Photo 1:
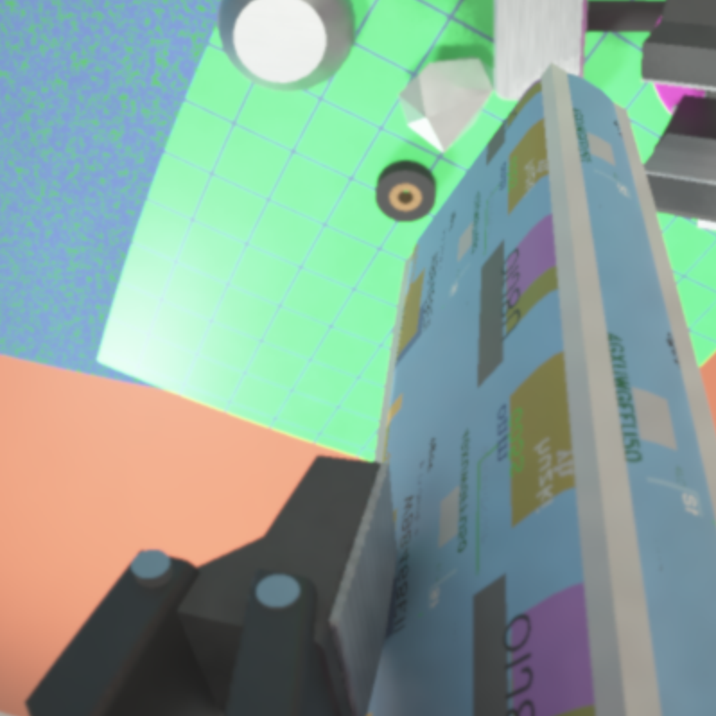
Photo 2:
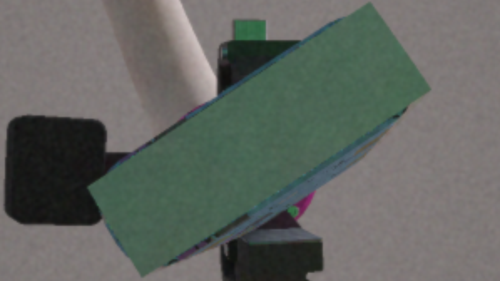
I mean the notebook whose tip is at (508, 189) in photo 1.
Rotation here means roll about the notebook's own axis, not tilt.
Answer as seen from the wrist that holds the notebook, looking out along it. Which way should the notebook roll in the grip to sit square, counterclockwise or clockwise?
counterclockwise
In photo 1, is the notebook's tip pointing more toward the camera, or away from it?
away
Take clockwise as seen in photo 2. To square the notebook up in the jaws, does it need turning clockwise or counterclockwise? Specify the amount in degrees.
clockwise, 32 deg
